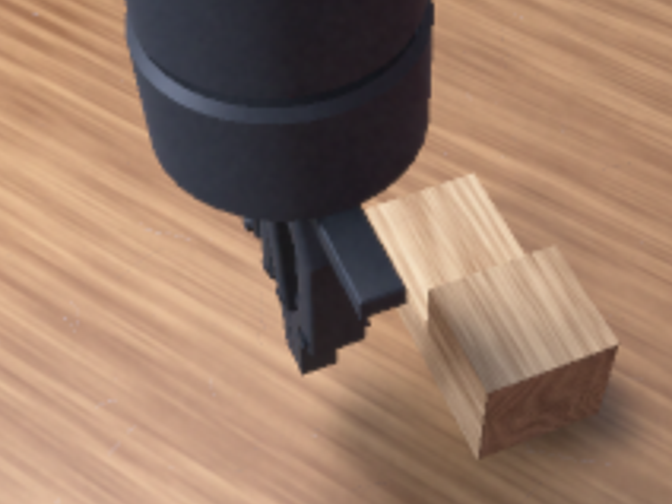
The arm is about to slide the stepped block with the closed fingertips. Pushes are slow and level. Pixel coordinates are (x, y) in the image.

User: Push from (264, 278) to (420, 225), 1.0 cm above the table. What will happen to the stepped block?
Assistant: It slides, and turns clockwise by about 20° (seen from above).
